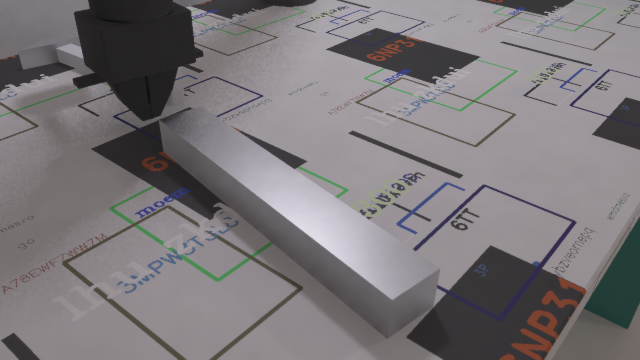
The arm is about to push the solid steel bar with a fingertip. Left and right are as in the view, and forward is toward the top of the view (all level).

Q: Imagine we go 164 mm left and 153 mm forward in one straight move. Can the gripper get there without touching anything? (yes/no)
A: no
